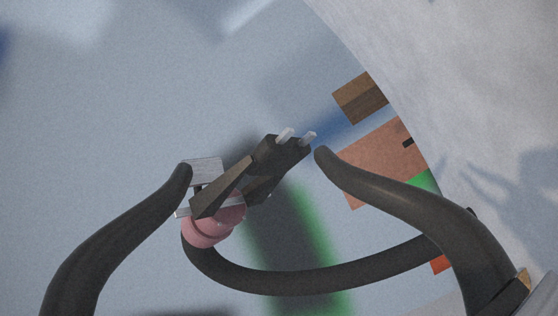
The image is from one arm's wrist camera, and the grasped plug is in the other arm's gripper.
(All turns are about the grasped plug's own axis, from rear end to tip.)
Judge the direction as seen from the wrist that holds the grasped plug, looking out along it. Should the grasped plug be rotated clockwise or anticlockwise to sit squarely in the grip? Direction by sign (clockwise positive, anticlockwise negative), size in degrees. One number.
9
